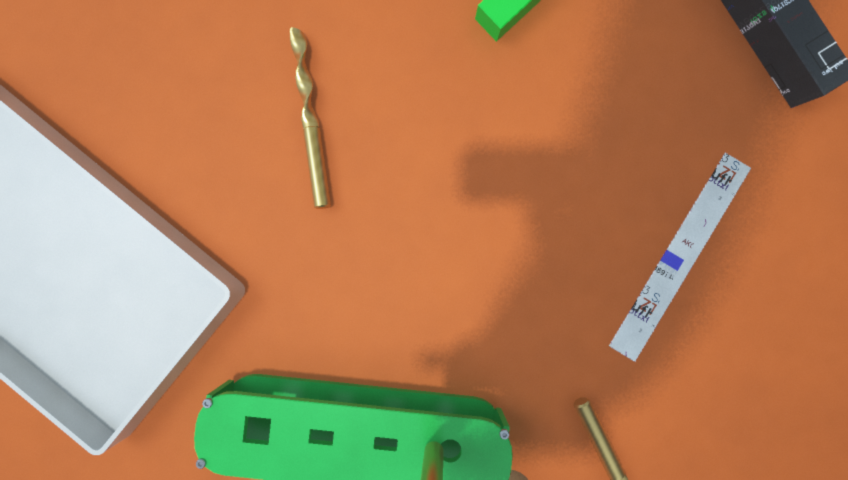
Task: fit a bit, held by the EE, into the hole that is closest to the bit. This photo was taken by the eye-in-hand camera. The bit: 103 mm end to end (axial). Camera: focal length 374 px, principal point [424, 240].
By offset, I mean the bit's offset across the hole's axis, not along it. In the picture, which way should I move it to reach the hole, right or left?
right
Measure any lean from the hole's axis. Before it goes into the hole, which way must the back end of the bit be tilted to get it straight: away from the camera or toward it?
The back end must be tilted 6° away from the camera.
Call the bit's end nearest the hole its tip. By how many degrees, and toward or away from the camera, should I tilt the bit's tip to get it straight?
6 degrees, toward the camera.
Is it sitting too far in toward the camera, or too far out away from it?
Too far in toward the camera
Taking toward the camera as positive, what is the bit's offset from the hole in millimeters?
1.7 mm
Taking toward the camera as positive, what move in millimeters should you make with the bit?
-1.7 mm
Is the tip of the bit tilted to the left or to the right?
The tip is tilted to the right.
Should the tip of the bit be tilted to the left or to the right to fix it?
The tip should be tilted to the left.
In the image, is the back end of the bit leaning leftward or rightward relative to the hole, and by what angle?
Leftward, 3°
